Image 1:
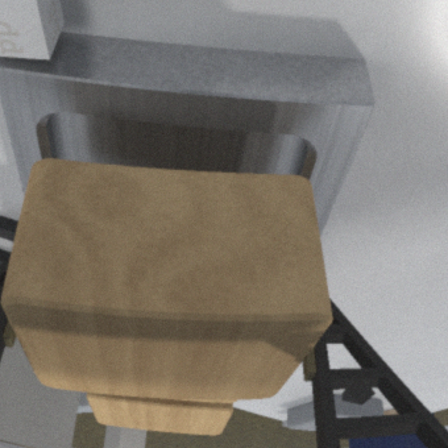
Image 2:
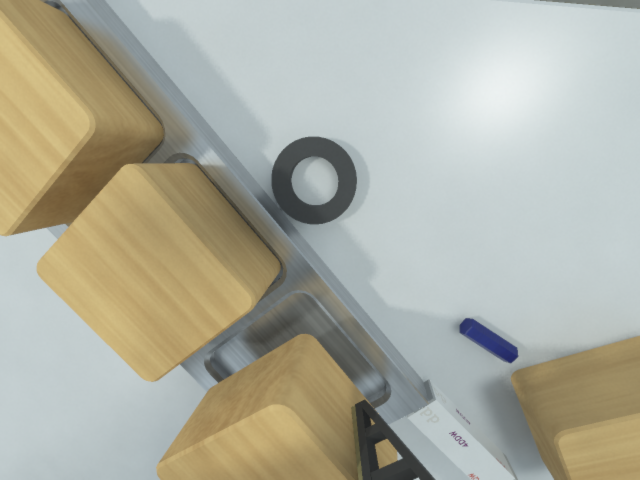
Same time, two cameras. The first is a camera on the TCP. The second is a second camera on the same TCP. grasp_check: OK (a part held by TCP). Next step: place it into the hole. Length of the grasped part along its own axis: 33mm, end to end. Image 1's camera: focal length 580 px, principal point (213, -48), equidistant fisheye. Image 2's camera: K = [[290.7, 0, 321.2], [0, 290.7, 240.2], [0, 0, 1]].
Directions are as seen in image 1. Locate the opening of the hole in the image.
(171, 206)
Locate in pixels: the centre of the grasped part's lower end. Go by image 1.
(166, 238)
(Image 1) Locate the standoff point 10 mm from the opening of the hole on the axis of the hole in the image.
(168, 238)
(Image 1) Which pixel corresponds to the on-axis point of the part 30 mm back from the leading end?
(162, 353)
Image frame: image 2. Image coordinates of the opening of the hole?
(294, 377)
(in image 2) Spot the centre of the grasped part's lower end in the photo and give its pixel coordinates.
(298, 413)
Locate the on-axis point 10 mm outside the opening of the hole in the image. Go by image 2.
(289, 394)
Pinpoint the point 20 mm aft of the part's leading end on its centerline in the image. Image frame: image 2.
(284, 462)
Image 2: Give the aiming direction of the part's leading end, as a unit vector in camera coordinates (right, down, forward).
[0.17, -0.30, 0.94]
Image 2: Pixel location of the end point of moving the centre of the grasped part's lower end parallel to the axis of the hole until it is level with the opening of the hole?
(304, 387)
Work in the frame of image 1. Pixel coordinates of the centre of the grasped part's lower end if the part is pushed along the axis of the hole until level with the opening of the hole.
(171, 192)
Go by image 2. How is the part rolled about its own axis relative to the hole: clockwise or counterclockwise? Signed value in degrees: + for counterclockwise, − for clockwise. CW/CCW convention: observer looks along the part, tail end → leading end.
-2
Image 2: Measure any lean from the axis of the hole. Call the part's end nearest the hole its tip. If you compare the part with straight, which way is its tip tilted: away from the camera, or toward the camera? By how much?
Toward the camera, 3 degrees
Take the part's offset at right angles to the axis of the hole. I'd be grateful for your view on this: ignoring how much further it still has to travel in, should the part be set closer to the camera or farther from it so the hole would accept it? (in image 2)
closer
